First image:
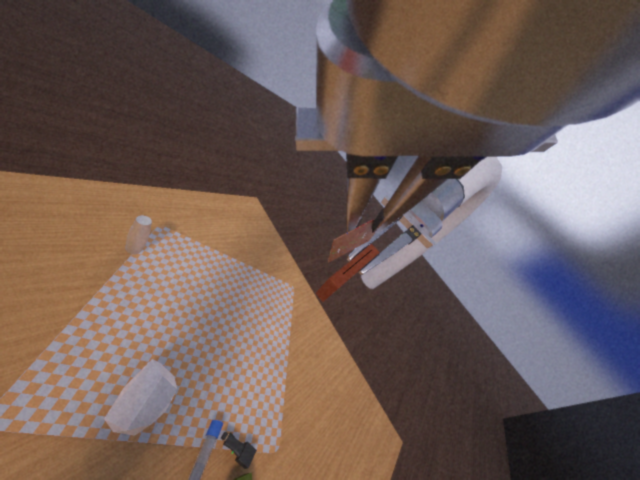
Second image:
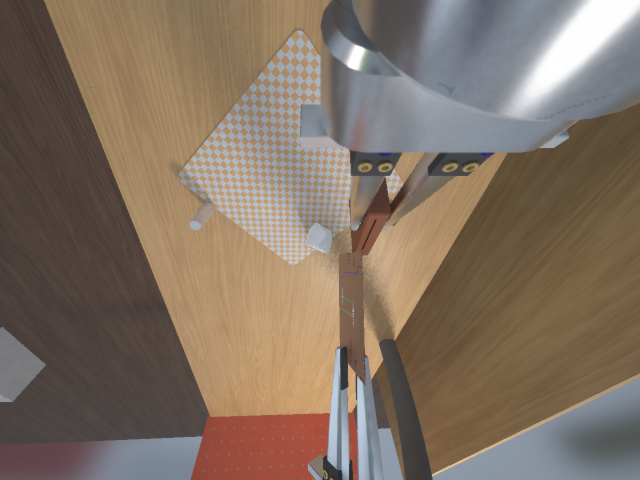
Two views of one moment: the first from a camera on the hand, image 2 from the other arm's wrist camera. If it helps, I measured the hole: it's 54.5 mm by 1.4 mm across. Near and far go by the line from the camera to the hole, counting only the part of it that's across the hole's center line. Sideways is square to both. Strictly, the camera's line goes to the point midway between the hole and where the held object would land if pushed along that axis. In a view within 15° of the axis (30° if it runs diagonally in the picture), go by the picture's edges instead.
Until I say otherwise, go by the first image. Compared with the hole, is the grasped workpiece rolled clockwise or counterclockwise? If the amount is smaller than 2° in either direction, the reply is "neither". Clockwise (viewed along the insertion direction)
clockwise
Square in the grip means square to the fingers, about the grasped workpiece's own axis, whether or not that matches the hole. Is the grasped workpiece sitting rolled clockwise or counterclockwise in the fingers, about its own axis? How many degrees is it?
counterclockwise, 28°
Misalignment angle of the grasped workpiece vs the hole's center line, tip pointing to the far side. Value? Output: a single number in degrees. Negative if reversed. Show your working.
If it were straight, the grasped workpiece would be seen about 35° from end-on
It's seen about 16° from end-on
Its back end leans 35 - 16 = 19° to the near side, so its tip points to the far side
Answer: +19
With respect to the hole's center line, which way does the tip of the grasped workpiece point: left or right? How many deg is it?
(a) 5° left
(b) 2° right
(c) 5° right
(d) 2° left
b
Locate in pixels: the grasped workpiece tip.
(348, 251)
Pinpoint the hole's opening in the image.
(358, 261)
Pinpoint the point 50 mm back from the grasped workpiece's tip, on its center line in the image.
(356, 238)
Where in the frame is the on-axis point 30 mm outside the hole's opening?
(369, 250)
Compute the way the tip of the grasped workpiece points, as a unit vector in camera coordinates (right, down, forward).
[-0.02, 0.29, 0.96]
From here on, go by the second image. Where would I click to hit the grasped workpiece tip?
(348, 252)
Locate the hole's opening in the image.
(367, 237)
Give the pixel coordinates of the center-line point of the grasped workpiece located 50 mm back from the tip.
(349, 317)
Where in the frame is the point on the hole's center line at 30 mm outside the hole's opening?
(371, 274)
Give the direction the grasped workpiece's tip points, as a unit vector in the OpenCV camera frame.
[-0.01, -0.99, 0.11]
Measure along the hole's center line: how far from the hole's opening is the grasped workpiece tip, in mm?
10.3 mm
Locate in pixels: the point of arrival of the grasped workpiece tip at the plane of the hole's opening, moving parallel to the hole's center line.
(347, 241)
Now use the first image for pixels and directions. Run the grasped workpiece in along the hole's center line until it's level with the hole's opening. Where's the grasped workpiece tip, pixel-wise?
(345, 255)
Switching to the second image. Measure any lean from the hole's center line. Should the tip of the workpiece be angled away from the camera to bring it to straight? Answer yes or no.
yes
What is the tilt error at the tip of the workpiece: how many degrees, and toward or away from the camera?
18° toward the camera
